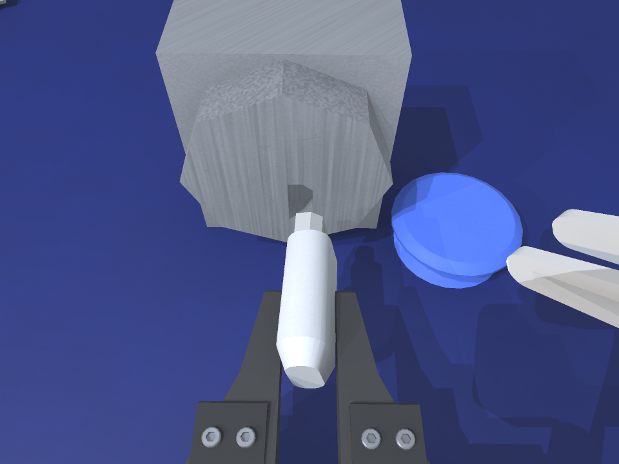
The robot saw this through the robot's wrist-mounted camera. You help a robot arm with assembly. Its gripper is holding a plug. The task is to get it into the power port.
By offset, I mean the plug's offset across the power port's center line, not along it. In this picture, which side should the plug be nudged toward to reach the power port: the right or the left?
It should be nudged toward the left.
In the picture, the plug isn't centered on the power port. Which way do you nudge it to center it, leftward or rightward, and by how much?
Leftward, 5 mm
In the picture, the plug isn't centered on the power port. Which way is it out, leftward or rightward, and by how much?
Rightward, 5 mm
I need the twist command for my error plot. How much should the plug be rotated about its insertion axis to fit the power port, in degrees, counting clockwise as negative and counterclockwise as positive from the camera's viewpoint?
-12°
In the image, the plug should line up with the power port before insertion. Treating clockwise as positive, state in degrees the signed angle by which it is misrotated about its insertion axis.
-12°
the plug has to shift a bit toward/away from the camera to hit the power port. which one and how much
away, 3 mm
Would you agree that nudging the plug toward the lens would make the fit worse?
Yes
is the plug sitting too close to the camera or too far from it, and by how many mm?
too close to the camera, 3 mm
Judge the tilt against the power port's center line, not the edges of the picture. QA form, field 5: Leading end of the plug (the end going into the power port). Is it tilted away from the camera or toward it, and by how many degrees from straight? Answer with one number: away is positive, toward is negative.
3°
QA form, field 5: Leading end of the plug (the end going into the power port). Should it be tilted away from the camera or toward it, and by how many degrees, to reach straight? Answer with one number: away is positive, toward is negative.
-3°
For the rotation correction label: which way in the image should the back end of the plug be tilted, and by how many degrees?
Right, 3°
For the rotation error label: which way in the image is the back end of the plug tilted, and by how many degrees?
Left, 3°
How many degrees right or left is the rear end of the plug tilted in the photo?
3° left.
